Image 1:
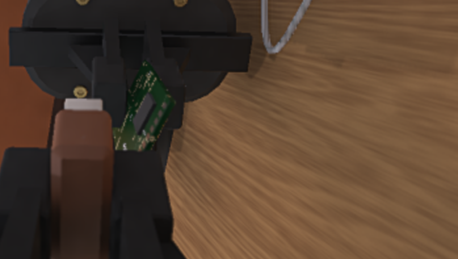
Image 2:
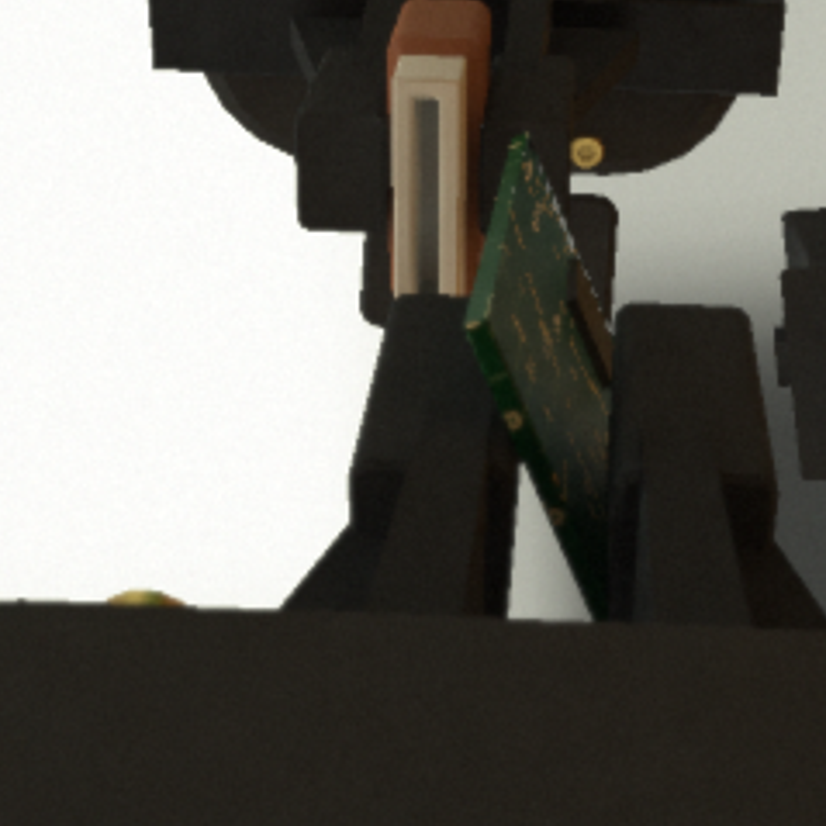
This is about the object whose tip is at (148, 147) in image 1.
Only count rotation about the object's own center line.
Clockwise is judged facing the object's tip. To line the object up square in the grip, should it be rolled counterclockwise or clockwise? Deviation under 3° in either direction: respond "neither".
counterclockwise
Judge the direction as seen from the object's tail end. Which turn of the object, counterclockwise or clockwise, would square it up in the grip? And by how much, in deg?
24° clockwise
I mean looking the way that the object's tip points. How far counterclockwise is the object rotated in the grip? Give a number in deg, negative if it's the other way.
24
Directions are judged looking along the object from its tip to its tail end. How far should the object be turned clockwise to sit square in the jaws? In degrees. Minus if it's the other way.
-24
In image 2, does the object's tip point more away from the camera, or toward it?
away
